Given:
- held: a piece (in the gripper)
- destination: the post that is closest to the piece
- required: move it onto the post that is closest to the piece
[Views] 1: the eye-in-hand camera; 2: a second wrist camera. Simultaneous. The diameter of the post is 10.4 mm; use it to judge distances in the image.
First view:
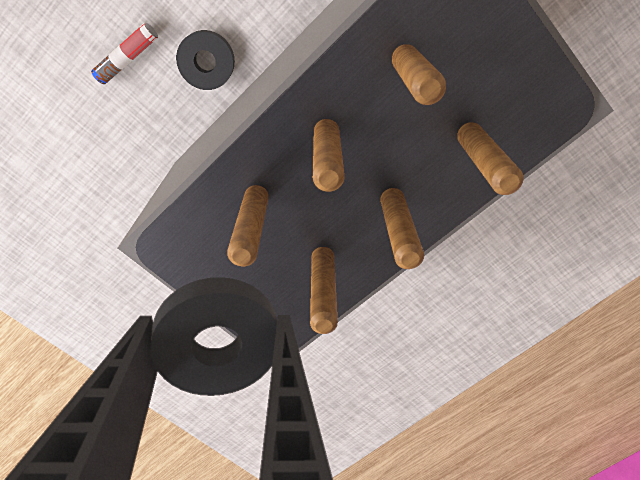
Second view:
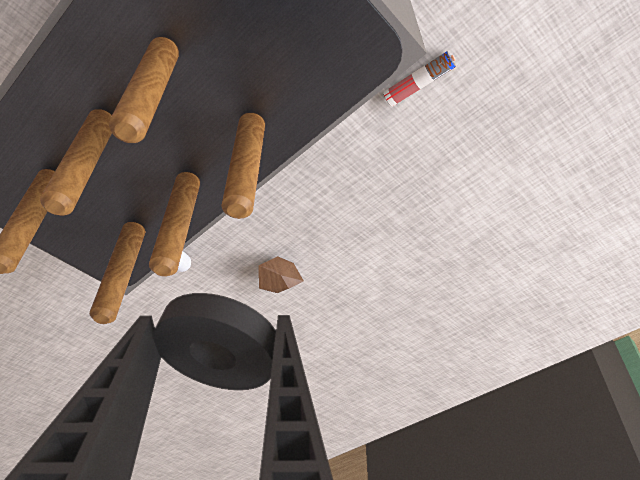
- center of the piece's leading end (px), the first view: (215, 329)
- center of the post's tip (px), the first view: (241, 256)
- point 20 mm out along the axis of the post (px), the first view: (233, 288)
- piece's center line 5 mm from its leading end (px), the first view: (216, 340)
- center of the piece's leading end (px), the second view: (222, 332)
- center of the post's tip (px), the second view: (236, 211)
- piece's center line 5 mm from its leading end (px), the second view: (216, 347)
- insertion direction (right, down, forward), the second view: [0.00, -0.69, 0.72]
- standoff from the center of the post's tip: 45.5 mm
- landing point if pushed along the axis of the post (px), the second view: (240, 219)
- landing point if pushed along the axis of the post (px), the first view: (238, 247)

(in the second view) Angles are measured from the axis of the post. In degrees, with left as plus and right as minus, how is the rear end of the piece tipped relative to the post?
+11°

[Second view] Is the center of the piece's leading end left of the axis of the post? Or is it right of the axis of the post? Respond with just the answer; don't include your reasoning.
right

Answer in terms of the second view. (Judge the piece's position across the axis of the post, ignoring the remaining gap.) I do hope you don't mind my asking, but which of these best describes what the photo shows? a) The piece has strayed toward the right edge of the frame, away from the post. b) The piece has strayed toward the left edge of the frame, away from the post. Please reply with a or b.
a

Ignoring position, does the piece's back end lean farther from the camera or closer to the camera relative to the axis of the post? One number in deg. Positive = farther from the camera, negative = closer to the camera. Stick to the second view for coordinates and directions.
+3

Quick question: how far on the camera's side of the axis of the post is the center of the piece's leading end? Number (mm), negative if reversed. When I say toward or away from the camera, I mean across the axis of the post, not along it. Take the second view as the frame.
-3.4

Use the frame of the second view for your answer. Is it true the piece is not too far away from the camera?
No

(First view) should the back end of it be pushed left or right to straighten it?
left

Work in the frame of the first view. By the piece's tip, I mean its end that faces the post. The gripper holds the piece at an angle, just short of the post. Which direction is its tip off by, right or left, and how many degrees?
Left, 11 degrees

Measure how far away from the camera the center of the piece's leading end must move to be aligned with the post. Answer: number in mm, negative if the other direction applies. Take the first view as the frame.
+3.2

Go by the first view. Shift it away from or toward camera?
Away

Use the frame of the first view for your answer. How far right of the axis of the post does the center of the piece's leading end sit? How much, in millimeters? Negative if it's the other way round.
-1.9
